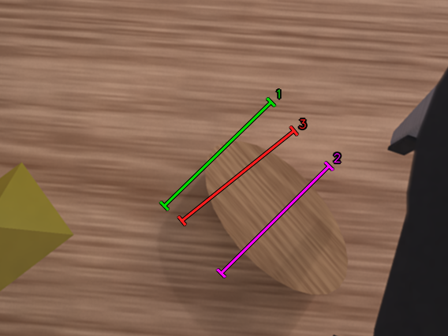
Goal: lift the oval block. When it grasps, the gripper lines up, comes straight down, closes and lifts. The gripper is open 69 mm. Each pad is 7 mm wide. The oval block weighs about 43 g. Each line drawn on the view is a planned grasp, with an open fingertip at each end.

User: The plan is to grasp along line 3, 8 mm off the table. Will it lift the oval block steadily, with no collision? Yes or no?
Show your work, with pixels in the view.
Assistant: Open fingertips: (181, 220) and (293, 130)
Way in: clear.
The fingers overlap it by 20 mm from their tips.
Width at the pads: 32 mm
Once gripped, the pads press on it about 20° from head-on.
Weight: about 43 g
Center of mass: (272, 217), 25 mm horizontally from the middle of where it's gripped
The pads can hold that.
Answer: Yes
